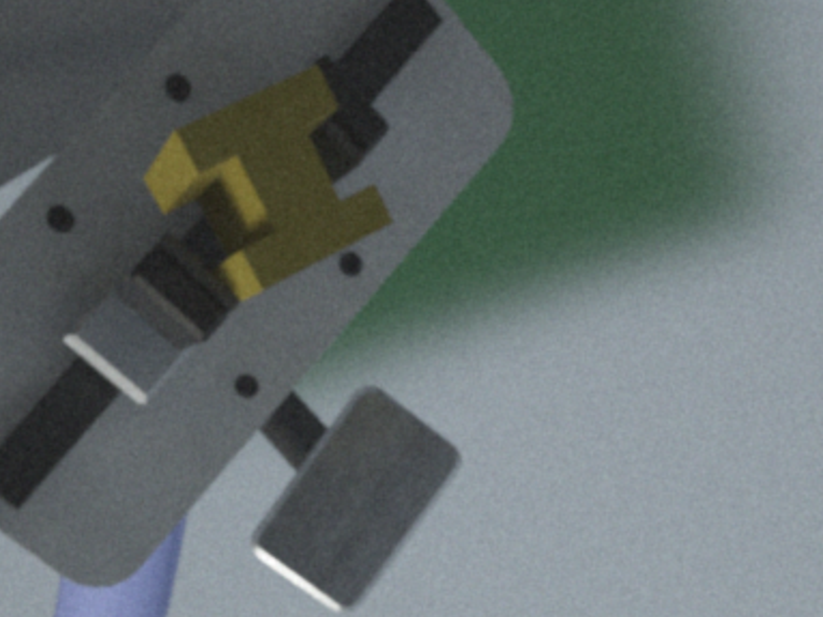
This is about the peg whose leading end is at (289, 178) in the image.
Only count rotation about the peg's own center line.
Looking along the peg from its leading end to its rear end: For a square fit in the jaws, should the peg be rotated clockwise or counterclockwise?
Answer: Counterclockwise
